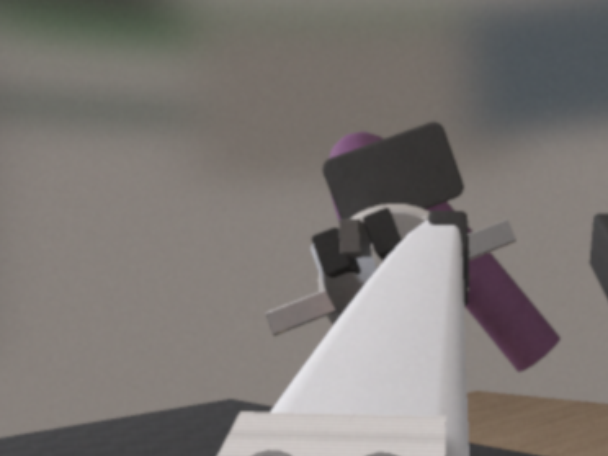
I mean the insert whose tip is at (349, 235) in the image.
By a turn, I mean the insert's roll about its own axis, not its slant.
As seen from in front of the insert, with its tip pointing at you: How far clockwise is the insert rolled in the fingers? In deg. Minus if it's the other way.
17.5
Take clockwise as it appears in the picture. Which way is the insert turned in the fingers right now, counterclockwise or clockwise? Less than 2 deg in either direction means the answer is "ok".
Clockwise
